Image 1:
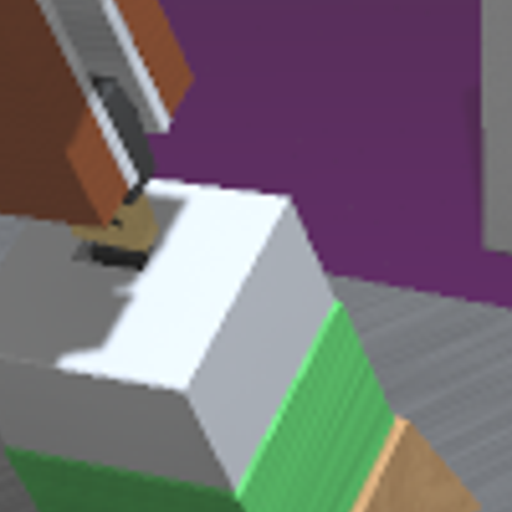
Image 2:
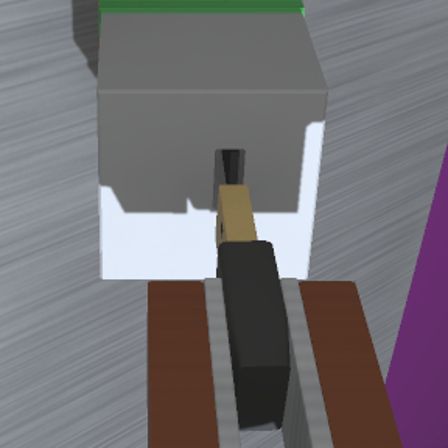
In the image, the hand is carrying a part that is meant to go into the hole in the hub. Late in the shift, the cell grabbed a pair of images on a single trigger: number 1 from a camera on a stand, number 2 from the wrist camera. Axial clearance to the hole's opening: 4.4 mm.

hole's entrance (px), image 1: (113, 252)
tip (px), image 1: (116, 234)
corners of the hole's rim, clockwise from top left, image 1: (84, 234), (156, 245), (142, 271), (70, 259)
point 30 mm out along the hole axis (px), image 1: (39, 108)
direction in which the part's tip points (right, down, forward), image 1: [0.26, 0.71, 0.66]
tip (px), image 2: (230, 210)
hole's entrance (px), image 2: (228, 179)
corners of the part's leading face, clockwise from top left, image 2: (218, 184), (247, 183), (242, 236), (214, 237)
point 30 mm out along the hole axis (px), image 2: (252, 342)
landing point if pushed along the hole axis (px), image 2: (228, 190)
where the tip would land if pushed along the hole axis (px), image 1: (126, 254)

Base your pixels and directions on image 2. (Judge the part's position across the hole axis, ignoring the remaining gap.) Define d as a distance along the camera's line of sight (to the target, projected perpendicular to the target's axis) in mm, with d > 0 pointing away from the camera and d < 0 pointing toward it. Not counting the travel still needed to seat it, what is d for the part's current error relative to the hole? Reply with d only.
2.3

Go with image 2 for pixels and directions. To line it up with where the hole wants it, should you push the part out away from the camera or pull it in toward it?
Pull in

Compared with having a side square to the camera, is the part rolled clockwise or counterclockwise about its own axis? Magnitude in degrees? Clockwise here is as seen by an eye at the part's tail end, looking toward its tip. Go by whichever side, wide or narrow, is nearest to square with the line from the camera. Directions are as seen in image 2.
9.6° clockwise

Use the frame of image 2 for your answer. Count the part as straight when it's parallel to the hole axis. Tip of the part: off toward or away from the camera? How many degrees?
Toward, 5.9°

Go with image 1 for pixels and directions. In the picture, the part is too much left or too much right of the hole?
Too much right

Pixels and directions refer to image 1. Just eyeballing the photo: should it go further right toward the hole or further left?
It should go further left.
